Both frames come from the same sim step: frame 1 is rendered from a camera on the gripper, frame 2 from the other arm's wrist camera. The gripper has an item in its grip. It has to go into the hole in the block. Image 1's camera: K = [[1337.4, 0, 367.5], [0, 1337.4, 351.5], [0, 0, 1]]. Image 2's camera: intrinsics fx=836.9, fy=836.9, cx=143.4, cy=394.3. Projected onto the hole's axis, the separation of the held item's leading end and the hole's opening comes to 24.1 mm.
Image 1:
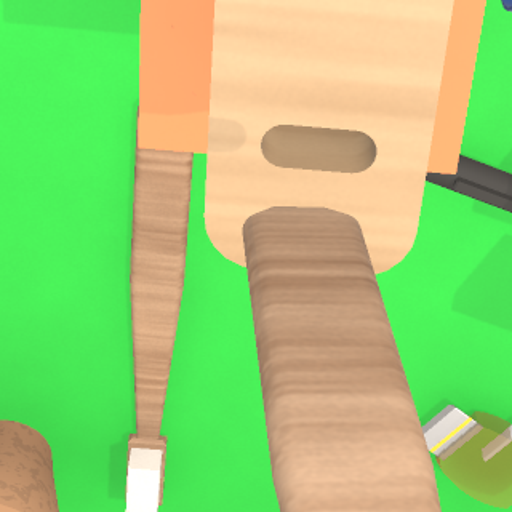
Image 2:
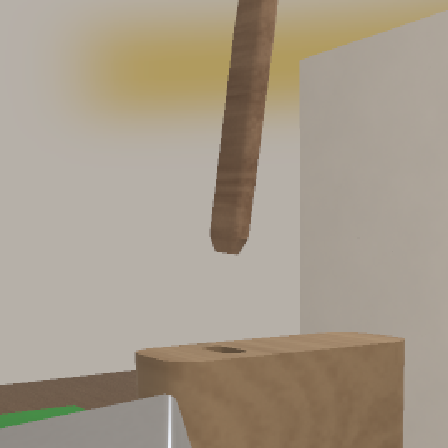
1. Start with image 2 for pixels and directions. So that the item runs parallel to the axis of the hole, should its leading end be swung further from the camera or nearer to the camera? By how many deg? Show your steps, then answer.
If it were straight, the item would be seen about 89° from end-on
It's seen about 88° from end-on
Its rear end leans 89 - 88 = 1° nearer to the camera, so its leading end points further from the camera
=> Nearer, 1°
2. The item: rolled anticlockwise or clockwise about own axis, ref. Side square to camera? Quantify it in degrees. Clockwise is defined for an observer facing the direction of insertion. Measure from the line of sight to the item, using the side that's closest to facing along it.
Anticlockwise, 31°
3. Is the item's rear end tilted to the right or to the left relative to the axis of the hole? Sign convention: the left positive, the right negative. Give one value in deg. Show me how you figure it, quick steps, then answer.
Leading end at (226, 252)
50 mm back along its center line: (252, 43)
If it were straight, that would be at (222, 43)
The difference has a component of 29.9 px to the right
At about 4.17 px/mm, that's 29.9 / 4.17 = 7.2 mm
Its rear end leans asin(7.2 / 50) = 8° that way, so its leading end points to the left
=> -8
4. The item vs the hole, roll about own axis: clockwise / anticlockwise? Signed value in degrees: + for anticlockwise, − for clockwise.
1
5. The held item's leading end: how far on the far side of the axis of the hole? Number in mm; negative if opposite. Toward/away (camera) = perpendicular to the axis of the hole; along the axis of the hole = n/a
4.1
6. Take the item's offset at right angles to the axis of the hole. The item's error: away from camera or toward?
Away from the camera.
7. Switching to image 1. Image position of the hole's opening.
(319, 149)
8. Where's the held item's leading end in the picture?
(299, 217)
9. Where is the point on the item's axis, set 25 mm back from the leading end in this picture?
(319, 314)
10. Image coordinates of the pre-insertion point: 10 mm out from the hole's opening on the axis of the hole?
(319, 184)
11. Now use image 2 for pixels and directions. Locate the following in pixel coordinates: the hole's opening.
(223, 349)
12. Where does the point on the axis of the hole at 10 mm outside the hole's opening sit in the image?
(222, 310)
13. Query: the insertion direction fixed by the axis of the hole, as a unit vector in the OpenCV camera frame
[0.04, 0.98, 0.18]
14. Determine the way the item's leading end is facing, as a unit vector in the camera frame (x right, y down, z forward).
[-0.10, 0.97, 0.20]
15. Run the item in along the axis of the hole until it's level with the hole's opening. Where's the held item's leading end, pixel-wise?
(228, 347)
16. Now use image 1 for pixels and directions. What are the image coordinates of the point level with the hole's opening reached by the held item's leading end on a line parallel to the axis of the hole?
(299, 127)
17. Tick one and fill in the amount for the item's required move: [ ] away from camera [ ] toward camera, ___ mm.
Away from camera, 3.3 mm
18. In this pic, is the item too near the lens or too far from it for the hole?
Too near
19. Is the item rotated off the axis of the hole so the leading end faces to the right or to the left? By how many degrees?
Left, 5°
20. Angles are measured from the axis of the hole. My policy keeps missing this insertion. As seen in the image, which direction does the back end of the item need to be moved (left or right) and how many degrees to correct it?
Left, 5 degrees
